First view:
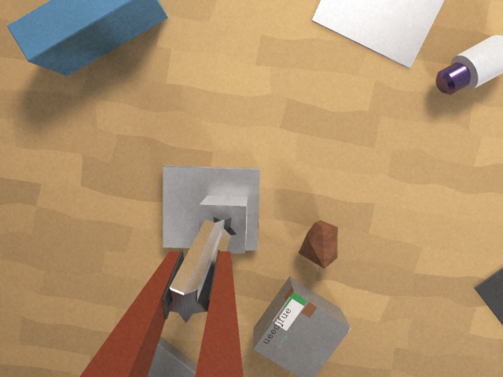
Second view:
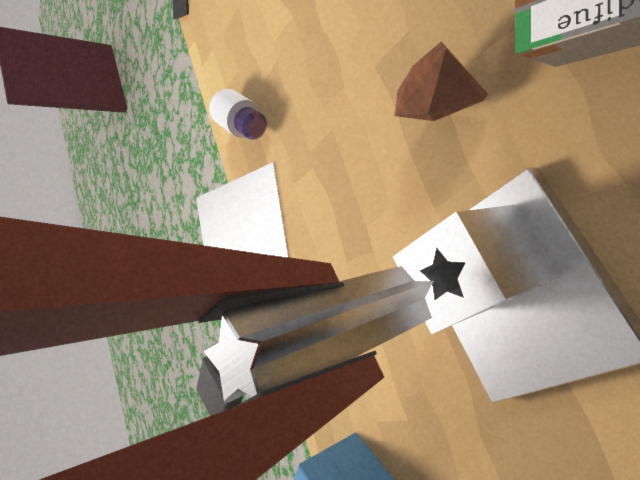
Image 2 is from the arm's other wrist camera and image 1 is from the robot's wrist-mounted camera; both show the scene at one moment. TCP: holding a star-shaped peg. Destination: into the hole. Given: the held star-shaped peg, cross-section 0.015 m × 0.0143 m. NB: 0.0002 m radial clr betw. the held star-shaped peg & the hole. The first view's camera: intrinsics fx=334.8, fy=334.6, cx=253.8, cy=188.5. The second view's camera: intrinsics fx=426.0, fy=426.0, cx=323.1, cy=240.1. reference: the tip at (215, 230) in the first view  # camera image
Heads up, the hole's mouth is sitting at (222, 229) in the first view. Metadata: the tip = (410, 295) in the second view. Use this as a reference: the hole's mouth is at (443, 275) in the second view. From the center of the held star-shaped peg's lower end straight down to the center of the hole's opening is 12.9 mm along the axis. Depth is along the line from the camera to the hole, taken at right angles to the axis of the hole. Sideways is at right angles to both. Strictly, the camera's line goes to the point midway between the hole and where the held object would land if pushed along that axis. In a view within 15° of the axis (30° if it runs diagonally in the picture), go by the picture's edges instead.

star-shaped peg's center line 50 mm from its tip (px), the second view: (267, 349)
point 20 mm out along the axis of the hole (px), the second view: (394, 289)
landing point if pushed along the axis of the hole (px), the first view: (218, 224)
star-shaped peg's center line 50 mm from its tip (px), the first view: (190, 292)
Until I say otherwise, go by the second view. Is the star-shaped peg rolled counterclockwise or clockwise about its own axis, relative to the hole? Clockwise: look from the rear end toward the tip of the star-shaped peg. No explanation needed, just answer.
counterclockwise
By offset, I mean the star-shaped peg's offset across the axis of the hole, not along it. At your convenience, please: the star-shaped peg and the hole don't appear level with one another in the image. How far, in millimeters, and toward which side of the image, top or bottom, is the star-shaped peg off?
Toward the bottom, 2.5 mm
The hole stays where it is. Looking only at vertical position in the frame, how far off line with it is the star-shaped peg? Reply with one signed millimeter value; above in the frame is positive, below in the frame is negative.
-2.5 mm
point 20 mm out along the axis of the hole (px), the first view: (218, 239)
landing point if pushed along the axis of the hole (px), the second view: (440, 286)
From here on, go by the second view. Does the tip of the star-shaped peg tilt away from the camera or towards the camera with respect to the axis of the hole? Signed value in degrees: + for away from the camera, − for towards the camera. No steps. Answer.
+11
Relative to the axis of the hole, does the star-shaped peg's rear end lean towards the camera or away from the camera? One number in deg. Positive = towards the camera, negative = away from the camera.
+11
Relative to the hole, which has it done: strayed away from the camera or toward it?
away
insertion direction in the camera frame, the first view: [0.00, -0.13, 0.99]
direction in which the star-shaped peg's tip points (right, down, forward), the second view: [0.63, -0.08, 0.77]
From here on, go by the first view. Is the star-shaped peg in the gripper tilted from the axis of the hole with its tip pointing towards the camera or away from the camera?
towards
